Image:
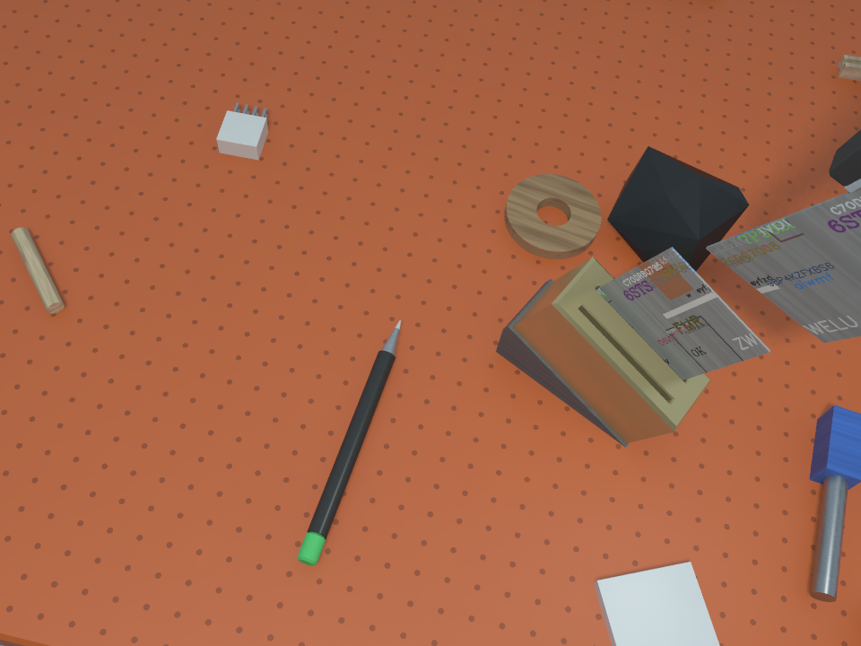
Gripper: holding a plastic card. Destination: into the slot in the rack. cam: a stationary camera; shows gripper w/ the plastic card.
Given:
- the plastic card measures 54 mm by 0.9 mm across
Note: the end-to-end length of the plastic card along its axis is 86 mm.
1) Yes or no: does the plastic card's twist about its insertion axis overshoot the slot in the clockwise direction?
No
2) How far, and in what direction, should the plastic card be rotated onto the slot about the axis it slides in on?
12 degrees clockwise
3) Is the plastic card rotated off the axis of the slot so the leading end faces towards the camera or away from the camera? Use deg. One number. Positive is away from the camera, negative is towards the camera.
+2
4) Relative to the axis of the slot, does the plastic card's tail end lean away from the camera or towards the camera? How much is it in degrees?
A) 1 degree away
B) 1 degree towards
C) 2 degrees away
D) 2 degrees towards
D
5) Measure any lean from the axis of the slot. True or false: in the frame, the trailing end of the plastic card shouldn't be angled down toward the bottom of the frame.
True
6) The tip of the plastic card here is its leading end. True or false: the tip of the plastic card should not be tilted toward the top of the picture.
True
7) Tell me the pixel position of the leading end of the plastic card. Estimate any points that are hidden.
(765, 295)
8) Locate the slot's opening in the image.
(626, 354)
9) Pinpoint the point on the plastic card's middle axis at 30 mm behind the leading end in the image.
(836, 276)
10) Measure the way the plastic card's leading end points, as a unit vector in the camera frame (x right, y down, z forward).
[-0.35, 0.17, 0.92]
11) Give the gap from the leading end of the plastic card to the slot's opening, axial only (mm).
84.1 mm
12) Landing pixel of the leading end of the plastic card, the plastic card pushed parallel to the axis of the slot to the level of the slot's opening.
(626, 352)
